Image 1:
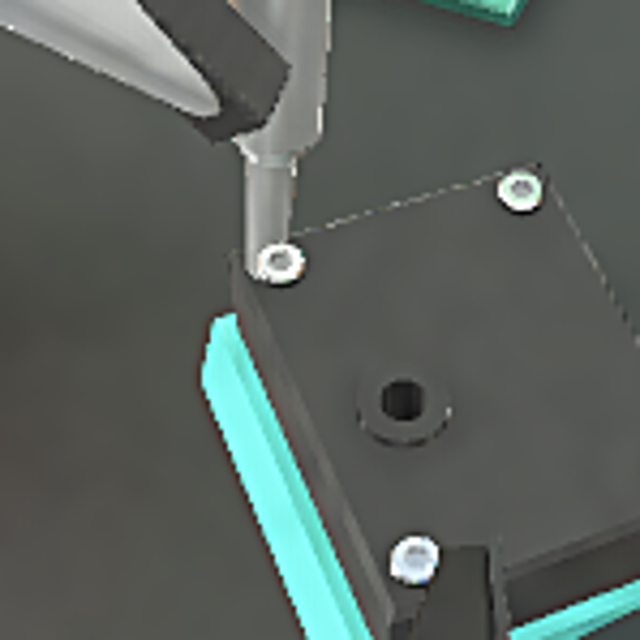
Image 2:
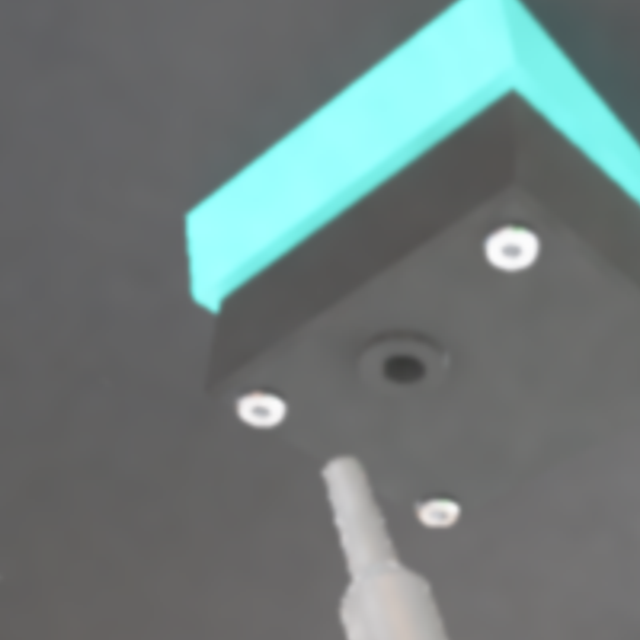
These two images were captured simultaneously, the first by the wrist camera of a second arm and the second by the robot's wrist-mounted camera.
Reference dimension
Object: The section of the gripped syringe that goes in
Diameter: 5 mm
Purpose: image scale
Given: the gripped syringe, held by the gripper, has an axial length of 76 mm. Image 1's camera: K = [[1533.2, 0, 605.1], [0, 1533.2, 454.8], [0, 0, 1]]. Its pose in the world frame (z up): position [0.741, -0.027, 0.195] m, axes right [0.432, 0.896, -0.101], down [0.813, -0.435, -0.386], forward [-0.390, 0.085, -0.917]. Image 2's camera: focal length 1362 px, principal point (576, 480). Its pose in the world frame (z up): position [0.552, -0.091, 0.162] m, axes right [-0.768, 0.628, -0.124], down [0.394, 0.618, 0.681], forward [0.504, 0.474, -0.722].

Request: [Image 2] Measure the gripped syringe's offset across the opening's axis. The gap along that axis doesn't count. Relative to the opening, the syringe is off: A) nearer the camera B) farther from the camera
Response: A
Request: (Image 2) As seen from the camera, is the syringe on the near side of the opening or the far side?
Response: near
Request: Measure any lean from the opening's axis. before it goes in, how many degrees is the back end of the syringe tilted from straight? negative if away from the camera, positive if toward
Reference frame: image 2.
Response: +3°
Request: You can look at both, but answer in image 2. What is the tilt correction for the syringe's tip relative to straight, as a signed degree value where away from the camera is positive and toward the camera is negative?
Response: -3°
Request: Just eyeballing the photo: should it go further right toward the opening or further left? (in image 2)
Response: It should go further right.
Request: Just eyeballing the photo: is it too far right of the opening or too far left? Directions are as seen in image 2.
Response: It's too far left.
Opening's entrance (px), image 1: (403, 400)
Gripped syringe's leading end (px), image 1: (265, 269)
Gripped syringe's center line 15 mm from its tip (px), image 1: (272, 149)
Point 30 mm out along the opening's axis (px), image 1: (407, 253)
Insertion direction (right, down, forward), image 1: [-0.13, 0.48, 0.87]
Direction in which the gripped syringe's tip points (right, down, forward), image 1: [-0.19, 0.71, 0.67]
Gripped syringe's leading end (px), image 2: (343, 469)
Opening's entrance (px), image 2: (403, 369)
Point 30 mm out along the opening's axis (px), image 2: (394, 567)
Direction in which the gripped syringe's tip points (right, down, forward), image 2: [-0.34, -0.76, 0.55]
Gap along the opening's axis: 26.1 mm
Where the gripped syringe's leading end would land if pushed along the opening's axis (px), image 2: (356, 294)
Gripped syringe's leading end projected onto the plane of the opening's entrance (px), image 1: (279, 396)
